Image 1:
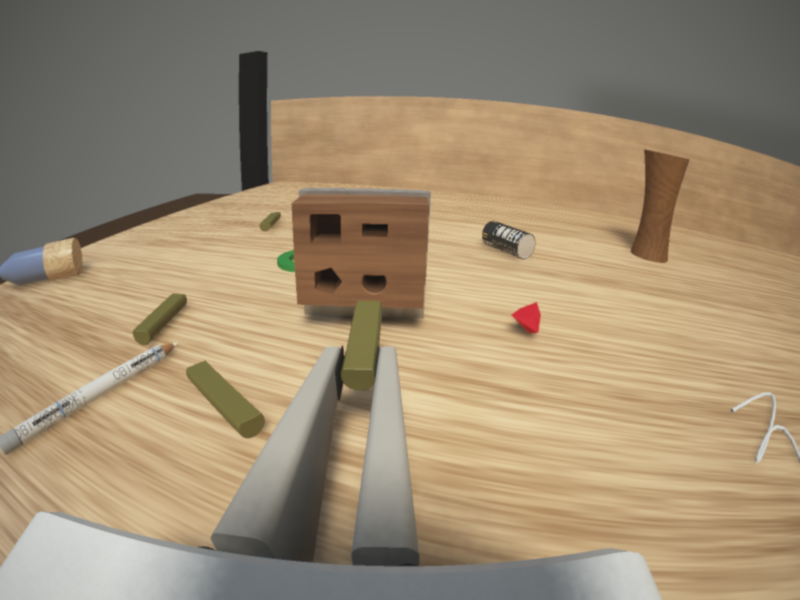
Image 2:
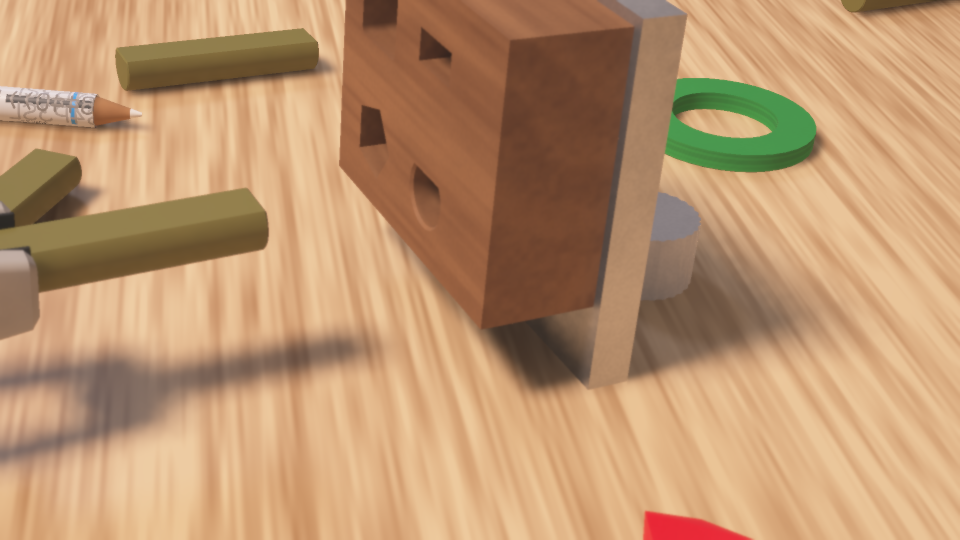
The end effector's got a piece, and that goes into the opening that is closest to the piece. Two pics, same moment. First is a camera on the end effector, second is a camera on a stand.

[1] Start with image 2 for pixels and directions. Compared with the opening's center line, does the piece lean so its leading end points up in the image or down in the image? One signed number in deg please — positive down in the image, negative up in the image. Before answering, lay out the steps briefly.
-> Leading end at (258, 216)
30 mm back along its center line: (98, 245)
If it were straight, that would be at (97, 240)
The difference has a component of 4.6 px down in the image
At about 5.59 px/mm, that's 4.6 / 5.59 = 0.8 mm
Its rear end leans asin(0.8 / 30) = 2° that way, so its leading end points up in the image
So: -2
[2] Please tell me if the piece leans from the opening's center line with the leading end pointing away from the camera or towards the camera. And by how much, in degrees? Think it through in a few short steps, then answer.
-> Leading end at (258, 216)
30 mm back along its center line: (98, 245)
If it were straight, that would be at (97, 240)
The difference has a component of 0.5 px away from the camera
At about 1.08 px/mm, that's 0.5 / 1.08 = 0.5 mm
Its rear end leans asin(0.5 / 30) = 1° that way, so its leading end points towards the camera
So: 1 degree towards
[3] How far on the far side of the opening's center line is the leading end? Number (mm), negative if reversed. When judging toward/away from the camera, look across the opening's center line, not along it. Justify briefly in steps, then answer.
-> Image 2: leading end at (258, 216), opening at (424, 194)
Image 1: leading end at (369, 307), opening at (374, 282)
Let g be the gap along the axis, d the offset away from image 2's camera, and s the offset downward in image 2
s ≈ -0.9 mm
In image 2 it looks 31.5 mm out along the axis: 0.92 g + 0.4 d = 31.5
In image 1 it looks -0.3 mm across the axis (right is positive): -0.78 d + 0.63 s = -0.3
Solving: g = 34.4 mm, d = -0.3 mm
So: -0.3
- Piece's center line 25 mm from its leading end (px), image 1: (364, 334)
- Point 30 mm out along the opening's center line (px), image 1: (370, 305)
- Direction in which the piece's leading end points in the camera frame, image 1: [0.00, -0.46, 0.89]
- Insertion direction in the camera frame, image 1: [0.00, -0.43, 0.90]
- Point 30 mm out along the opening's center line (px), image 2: (281, 217)
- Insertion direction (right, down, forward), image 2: [0.89, -0.16, 0.42]
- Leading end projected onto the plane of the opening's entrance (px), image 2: (424, 190)
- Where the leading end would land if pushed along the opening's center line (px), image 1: (373, 280)
